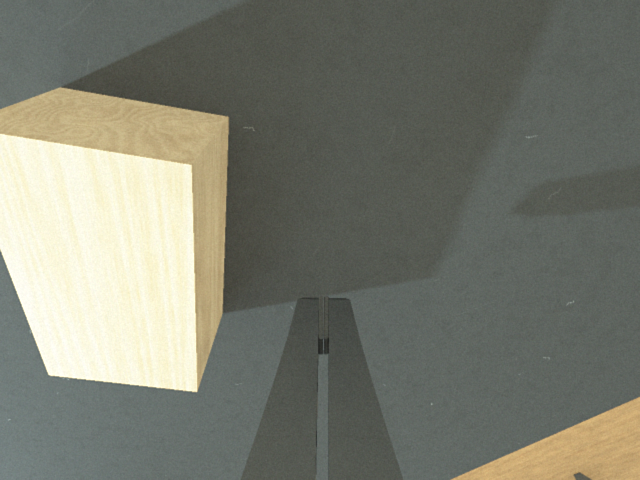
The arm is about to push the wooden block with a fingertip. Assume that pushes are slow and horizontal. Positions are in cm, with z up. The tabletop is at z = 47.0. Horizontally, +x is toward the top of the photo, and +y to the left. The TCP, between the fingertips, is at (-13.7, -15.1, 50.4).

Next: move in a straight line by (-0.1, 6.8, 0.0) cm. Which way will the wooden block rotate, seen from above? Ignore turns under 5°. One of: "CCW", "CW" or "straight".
CW
